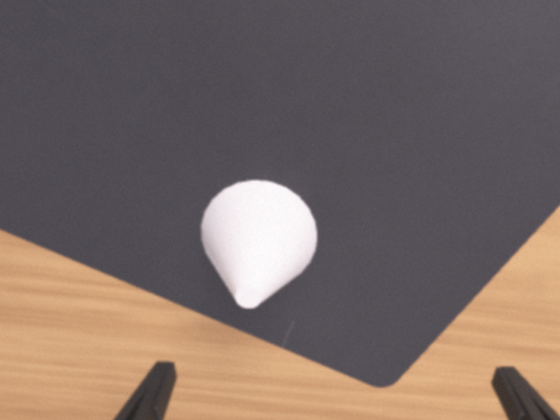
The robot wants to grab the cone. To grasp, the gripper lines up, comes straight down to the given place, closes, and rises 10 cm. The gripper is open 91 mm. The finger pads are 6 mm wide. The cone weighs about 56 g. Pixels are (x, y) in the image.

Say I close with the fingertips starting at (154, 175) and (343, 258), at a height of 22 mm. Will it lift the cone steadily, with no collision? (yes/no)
no
